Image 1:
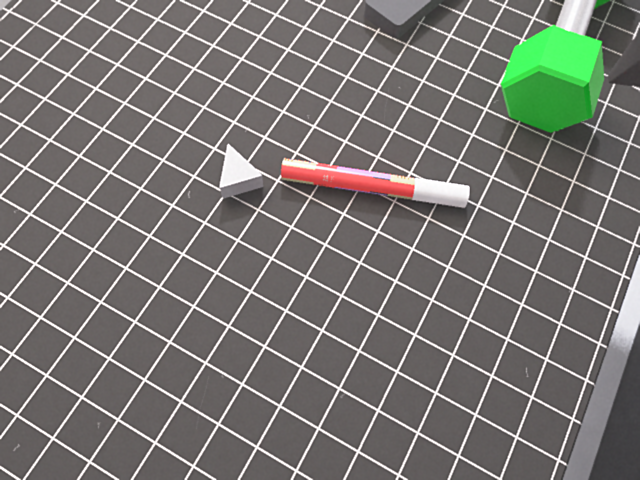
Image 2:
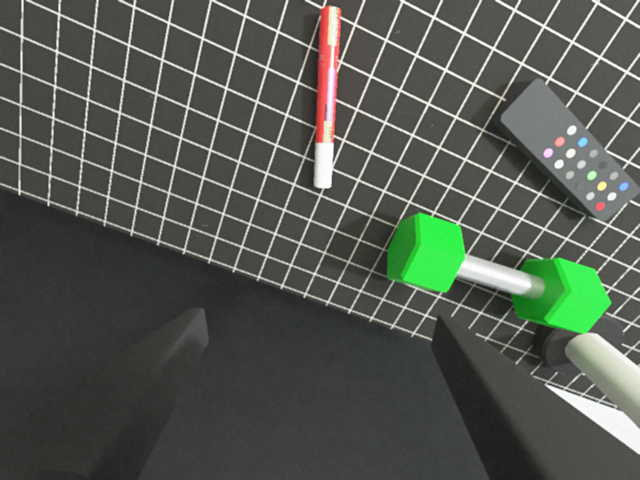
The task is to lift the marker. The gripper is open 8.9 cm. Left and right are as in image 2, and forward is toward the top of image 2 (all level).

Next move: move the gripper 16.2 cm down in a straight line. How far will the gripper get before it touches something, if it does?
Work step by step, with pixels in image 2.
Path of the gripper's tip: (319, 327) to (323, 209)
Height above the table: 19.9 cm to 3.7 cm
Nothing is in the way.
Answer: All the way
